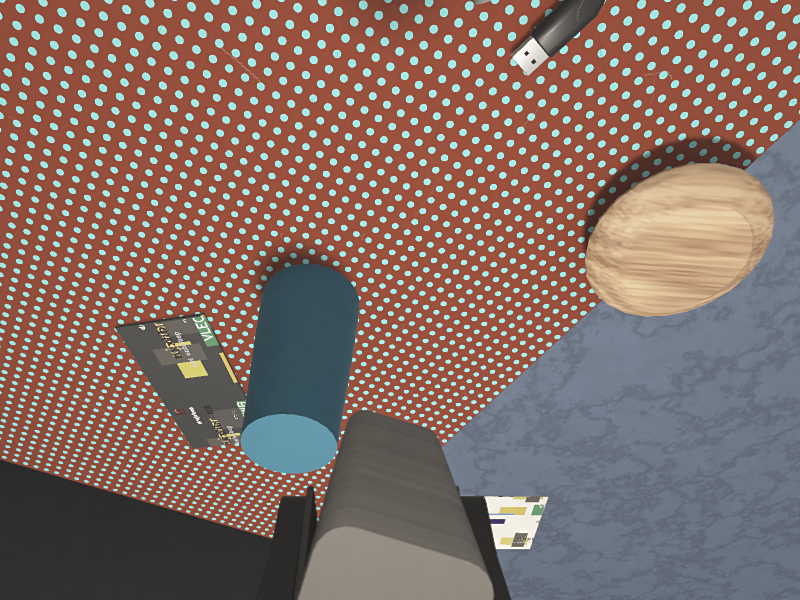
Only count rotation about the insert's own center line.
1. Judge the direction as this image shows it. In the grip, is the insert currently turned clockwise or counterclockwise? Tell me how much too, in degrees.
17° clockwise

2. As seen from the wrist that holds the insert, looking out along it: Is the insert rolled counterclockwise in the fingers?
no

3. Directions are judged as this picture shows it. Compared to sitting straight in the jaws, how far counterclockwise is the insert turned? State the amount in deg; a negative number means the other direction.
-17
